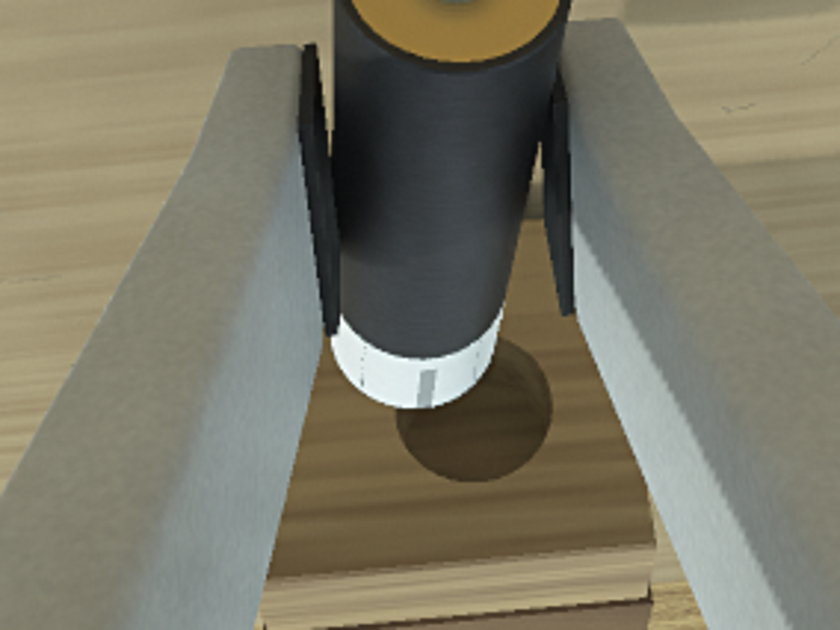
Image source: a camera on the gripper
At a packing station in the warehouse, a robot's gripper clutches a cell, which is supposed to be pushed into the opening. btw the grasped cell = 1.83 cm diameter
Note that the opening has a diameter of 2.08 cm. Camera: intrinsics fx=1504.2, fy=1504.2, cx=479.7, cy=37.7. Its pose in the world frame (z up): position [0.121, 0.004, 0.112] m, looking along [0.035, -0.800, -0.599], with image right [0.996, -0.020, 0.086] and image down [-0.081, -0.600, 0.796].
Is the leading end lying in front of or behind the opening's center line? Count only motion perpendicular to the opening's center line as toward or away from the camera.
In front
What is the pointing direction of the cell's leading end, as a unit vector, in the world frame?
[-0.10, -0.99, -0.04]
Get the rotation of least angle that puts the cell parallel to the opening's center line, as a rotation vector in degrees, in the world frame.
[-2, 0, 6]
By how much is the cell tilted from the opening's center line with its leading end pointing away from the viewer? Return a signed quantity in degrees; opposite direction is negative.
2.2
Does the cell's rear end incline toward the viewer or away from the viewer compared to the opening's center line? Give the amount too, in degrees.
2.2° toward
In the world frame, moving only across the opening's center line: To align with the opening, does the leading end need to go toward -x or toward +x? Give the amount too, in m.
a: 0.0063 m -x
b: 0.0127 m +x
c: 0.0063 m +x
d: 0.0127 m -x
c
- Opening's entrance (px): (473, 405)
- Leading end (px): (413, 330)
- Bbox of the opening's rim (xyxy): [394, 333, 552, 482]
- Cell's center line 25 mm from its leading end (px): (425, 223)
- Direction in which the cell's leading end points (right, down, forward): [-0.08, 0.58, 0.81]
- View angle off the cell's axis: 24.3°
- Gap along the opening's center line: 0.0345 m
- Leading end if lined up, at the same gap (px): (466, 282)
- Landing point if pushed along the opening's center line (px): (428, 449)
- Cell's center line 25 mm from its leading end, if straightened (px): (398, 216)
